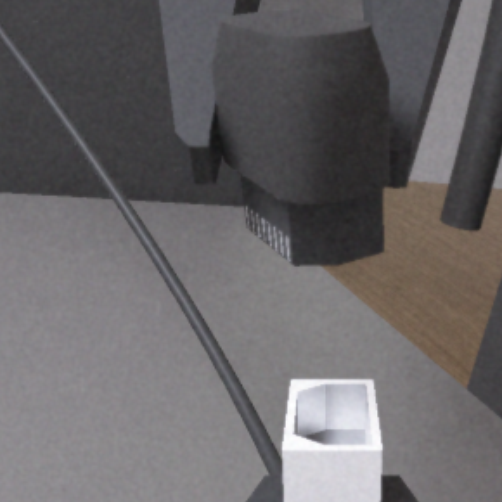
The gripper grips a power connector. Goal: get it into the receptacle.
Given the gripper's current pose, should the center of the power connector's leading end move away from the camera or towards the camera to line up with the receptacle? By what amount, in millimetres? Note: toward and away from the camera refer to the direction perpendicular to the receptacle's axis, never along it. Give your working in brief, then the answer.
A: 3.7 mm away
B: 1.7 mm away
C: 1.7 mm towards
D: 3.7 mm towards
Leading end at (306, 237), receptacle at (332, 411)
Gap along the axis ≈ 30.9 mm
Pushed straight in, it lands at (309, 422)
Its miss has a component of 10.4 px towards the camera
Scale that way ≈ 2.78 px/mm
Offset = 10.4 / 2.78 = 3.7 mm
Answer: A

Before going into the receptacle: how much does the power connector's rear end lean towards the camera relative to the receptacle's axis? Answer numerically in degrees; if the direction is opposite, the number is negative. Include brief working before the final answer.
If it were straight, the power connector would be seen about 77° from end-on
It's seen about 67° from end-on
Its rear end leans 77 - 67 = 10° towards the camera, so its leading end points away from the camera
Answer: +10

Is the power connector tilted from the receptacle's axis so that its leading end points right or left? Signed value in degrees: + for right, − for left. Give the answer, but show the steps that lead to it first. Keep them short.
Leading end at (306, 237)
20 mm back along its center line: (296, 95)
If it were straight, that would be at (304, 91)
The difference has a component of 7.4 px left
At about 7.47 px/mm, that's 7.4 / 7.47 = 1.0 mm
Its rear end leans asin(1.0 / 20) = 3° that way, so its leading end points right
Answer: +3

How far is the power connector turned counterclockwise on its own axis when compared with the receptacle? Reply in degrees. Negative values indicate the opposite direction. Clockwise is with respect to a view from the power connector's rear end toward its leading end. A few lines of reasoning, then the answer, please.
Across its leading end, its midline runs from (268, 247) to (343, 227)
Matched to the receptacle, that would run from (264, 238) to (348, 235)
So it's rolled about 29° counterclockwise
Answer: +29

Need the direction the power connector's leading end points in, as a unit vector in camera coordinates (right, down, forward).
[0.05, 0.83, 0.55]
